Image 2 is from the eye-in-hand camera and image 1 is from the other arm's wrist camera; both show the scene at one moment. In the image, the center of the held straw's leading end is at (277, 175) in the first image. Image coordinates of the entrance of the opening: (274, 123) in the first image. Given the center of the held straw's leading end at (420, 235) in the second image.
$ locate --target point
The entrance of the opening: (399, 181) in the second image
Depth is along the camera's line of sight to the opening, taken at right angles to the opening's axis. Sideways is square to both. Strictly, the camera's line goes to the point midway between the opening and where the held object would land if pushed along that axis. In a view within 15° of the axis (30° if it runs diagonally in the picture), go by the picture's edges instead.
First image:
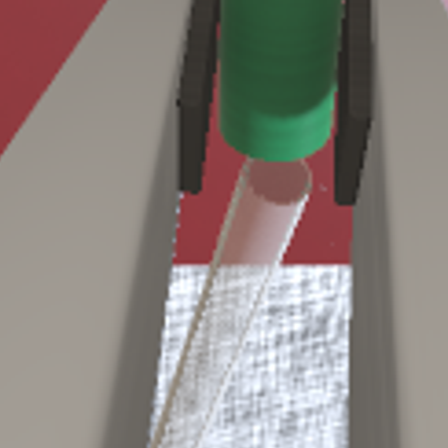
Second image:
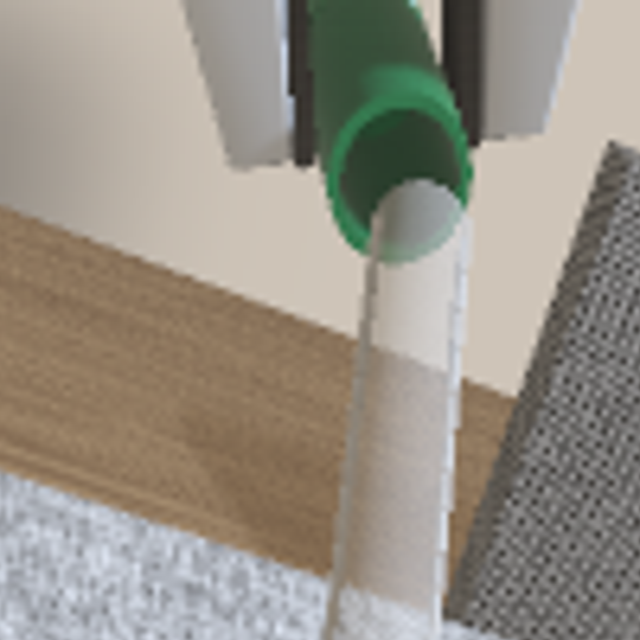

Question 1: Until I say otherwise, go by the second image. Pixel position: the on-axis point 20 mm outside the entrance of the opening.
(425, 266)
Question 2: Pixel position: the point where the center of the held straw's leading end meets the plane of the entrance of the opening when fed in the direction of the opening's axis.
(408, 193)
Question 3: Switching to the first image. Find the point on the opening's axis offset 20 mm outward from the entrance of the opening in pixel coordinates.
(268, 233)
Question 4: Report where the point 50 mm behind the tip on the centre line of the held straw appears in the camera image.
(212, 349)
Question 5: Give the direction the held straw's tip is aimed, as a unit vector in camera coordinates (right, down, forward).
[0.22, -0.66, -0.72]
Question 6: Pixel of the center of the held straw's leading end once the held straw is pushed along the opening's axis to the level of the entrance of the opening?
(281, 118)
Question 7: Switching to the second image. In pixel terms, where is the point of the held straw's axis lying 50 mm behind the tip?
(385, 600)
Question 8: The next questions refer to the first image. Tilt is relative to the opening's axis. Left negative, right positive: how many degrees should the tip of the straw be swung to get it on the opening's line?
-11°
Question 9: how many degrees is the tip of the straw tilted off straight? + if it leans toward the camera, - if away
+10°
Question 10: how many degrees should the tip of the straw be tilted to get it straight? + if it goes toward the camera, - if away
-10°
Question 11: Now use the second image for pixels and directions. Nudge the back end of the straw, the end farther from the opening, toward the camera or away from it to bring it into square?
Toward the camera
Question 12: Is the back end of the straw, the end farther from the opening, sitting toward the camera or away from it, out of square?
Away from it
